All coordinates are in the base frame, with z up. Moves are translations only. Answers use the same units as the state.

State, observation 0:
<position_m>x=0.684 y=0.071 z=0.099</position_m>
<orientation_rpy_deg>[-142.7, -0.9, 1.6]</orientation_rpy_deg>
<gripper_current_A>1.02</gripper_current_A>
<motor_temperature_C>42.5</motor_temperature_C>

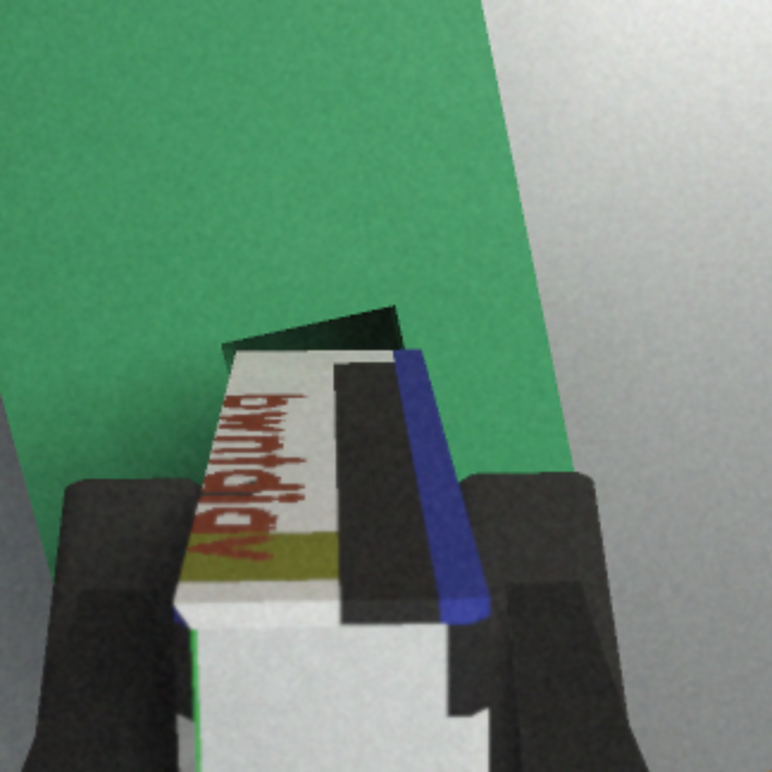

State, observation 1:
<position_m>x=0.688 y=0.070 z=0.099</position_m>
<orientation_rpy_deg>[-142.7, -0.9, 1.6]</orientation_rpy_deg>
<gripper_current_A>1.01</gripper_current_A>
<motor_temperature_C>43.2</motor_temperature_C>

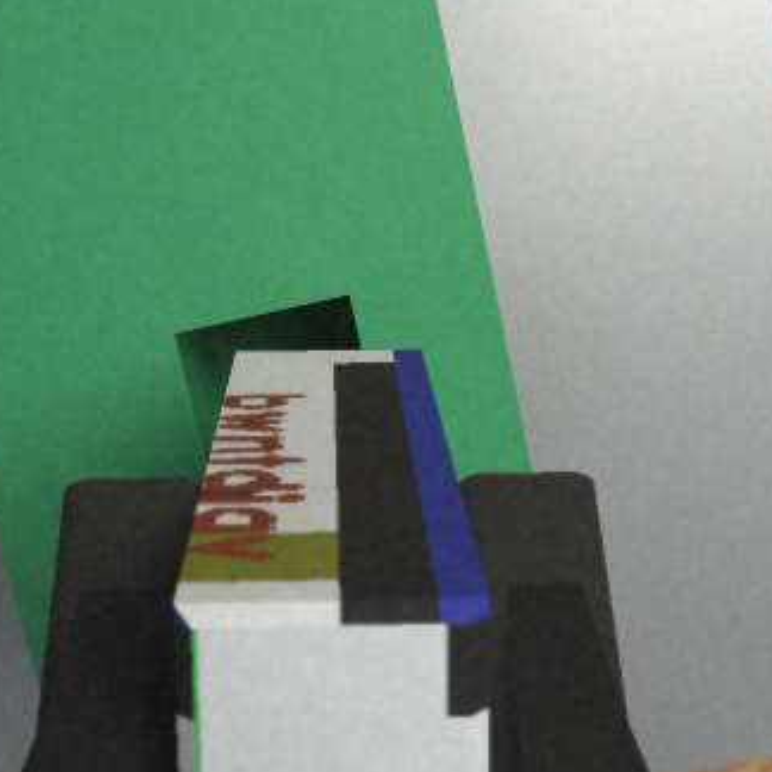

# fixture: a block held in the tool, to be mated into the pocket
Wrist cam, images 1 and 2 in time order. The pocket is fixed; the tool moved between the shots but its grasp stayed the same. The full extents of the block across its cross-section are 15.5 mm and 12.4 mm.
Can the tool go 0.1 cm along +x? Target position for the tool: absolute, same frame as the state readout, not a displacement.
x=0.689 y=0.070 z=0.099

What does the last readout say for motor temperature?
43.2 C
